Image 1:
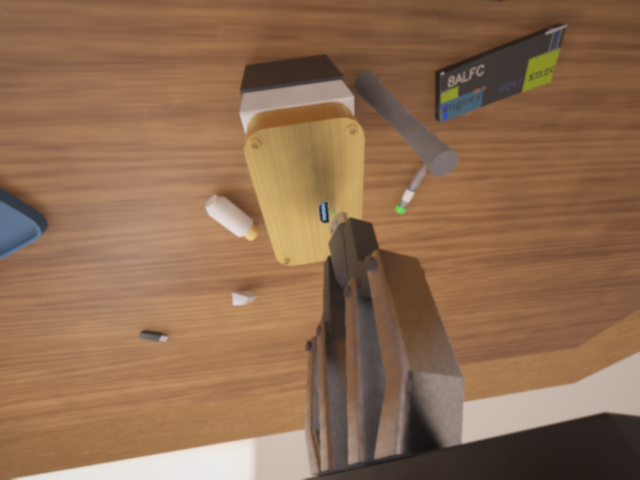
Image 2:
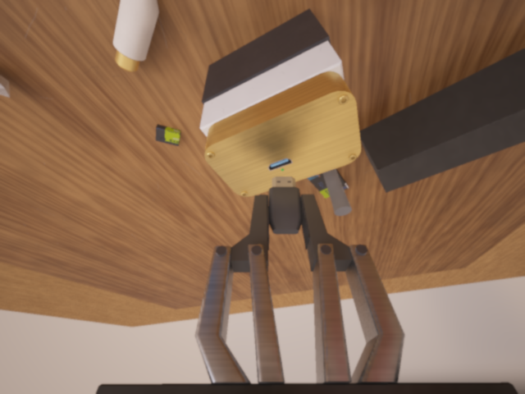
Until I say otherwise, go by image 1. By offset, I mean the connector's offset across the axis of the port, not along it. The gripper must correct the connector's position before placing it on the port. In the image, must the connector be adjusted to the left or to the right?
To the left

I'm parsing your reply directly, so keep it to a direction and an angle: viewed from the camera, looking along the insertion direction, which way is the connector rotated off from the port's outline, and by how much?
clockwise 24°

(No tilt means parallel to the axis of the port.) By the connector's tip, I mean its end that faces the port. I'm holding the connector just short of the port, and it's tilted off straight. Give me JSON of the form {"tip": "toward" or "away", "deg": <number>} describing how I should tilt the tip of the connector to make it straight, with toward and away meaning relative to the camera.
{"tip": "away", "deg": 5}

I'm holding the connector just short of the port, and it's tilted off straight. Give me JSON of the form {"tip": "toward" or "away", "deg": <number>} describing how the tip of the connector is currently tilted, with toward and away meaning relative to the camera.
{"tip": "toward", "deg": 5}

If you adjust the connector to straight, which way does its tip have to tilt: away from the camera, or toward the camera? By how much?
Away from the camera, 5 degrees
